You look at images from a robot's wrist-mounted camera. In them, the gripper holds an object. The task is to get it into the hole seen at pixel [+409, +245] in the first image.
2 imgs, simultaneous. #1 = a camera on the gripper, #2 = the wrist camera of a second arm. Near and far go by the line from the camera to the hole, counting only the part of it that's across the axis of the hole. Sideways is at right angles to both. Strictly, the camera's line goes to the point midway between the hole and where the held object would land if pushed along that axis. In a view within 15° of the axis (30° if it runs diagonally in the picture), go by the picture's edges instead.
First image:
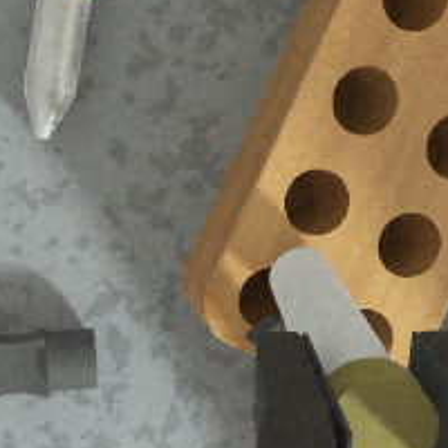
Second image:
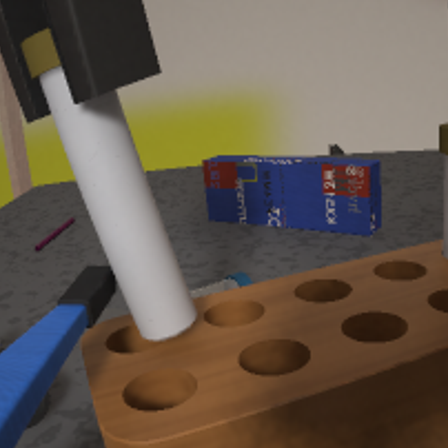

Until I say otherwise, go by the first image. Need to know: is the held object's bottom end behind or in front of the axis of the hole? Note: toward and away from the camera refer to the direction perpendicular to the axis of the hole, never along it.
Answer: in front

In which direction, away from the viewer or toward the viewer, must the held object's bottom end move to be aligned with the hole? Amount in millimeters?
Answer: away, 25.7 mm

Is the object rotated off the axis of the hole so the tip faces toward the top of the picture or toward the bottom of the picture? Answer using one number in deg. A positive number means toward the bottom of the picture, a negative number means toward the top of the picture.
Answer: -11.4

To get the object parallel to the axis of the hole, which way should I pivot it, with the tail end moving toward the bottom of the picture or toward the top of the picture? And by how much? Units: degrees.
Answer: up, 11.4°

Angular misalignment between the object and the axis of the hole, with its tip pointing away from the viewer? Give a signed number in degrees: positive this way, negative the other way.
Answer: 2.5

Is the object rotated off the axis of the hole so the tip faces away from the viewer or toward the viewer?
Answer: away
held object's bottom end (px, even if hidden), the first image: (299, 276)
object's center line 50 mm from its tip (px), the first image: (341, 356)
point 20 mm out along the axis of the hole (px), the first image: (444, 255)
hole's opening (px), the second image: (274, 356)
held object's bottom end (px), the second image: (169, 325)
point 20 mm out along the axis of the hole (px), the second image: (267, 278)
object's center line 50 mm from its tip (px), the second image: (99, 147)
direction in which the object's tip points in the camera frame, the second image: [0.26, 0.86, 0.43]
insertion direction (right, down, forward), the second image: [0.06, 0.92, 0.40]
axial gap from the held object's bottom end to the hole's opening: 2.8 mm
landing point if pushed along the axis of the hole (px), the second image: (171, 334)
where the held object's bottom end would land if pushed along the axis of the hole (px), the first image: (296, 274)
